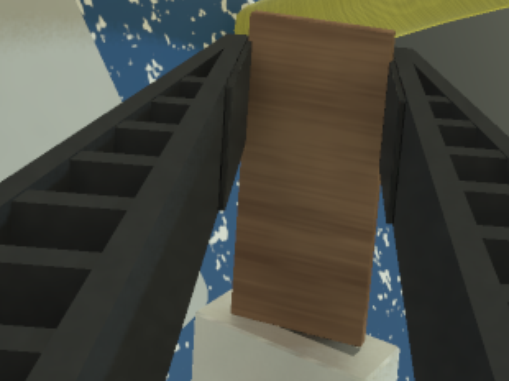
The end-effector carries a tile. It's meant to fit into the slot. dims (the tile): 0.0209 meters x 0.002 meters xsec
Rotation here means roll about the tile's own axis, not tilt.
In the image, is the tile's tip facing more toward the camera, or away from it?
Away

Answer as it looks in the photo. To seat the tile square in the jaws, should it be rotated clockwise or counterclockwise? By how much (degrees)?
Counterclockwise, 18°

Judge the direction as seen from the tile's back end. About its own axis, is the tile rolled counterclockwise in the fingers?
No

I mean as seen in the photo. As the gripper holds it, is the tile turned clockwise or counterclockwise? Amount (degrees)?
Clockwise, 18°

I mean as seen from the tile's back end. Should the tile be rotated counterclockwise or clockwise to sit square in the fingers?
Counterclockwise
